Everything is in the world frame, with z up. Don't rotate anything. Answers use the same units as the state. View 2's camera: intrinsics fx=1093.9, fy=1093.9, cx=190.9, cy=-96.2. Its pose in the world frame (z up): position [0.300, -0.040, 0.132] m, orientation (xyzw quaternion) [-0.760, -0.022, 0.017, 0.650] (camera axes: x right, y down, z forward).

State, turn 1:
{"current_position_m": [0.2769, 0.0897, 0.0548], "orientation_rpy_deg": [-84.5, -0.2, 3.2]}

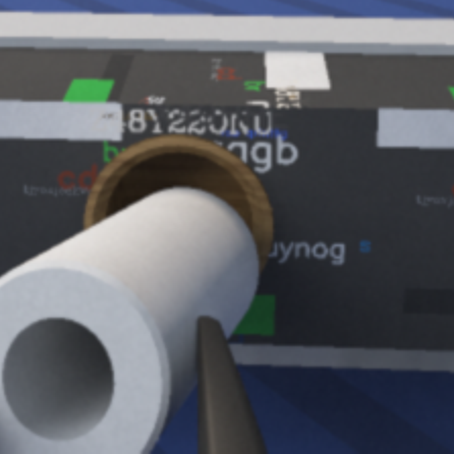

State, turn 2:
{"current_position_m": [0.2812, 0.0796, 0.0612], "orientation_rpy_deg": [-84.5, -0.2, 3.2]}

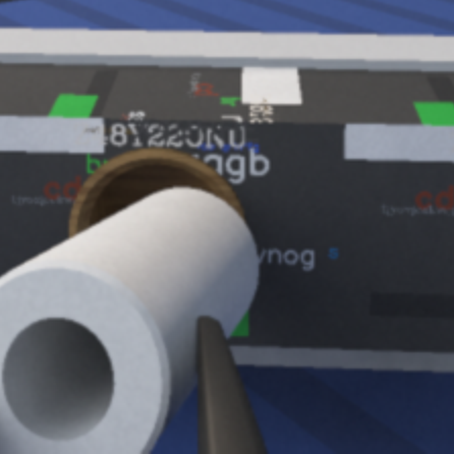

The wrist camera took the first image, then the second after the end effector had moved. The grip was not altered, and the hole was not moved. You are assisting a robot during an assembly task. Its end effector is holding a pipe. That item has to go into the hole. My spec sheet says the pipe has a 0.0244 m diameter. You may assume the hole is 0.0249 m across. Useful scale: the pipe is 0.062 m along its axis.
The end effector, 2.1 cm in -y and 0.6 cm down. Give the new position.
[0.2812, 0.0586, 0.0552]

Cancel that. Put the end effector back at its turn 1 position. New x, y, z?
[0.2769, 0.0897, 0.0548]
